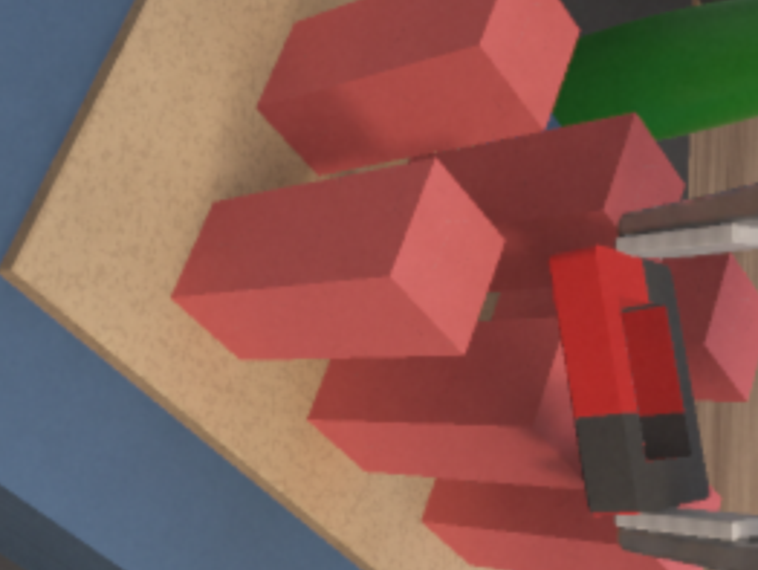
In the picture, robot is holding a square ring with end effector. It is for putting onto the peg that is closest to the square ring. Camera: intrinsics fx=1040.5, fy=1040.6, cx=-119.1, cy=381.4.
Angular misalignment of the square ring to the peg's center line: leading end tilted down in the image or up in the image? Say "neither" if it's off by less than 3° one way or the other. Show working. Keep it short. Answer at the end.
Leading end at (609, 384)
10 mm back along its center line: (696, 374)
If it were straight, that would be at (693, 384)
The difference has a component of 10.6 px up in the image
At about 7.48 px/mm, that's 10.6 / 7.48 = 1.4 mm
Its tail end leans asin(1.4 / 10) = 8° that way, so its leading end points down in the image
Final answer: Down
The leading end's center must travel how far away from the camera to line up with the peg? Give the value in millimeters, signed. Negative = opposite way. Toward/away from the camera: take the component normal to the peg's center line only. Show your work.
Leading end at (609, 384), peg at (580, 404)
Gap along the axis ≈ 6.8 mm
Pushed straight on, it lands at (558, 384)
Its miss has a component of 21.7 px towards the camera
Scale that way ≈ 3.59 px/mm
Offset = 21.7 / 3.59 = 6.0 mm
Final answer: 6.0
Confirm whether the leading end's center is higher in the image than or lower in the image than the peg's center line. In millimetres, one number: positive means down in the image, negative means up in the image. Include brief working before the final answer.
Leading end at (609, 384), peg at (580, 404)
Gap along the axis ≈ 6.8 mm
Pushed straight on, it lands at (558, 384)
Its miss has a component of 19.2 px up in the image
Scale that way ≈ 6.73 px/mm
Offset = 19.2 / 6.73 = 2.9 mm
Final answer: -2.9
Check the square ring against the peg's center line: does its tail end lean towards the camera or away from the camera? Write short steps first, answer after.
If it were straight, the square ring would be seen about 65° from end-on
It's seen about 75° from end-on
Its tail end leans 75 - 65 = 10° away from the camera, so its leading end points towards the camera
Final answer: Away
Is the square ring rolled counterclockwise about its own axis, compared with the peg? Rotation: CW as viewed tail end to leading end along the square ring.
Yes
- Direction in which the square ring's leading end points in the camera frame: [-0.63, 0.14, 0.76]
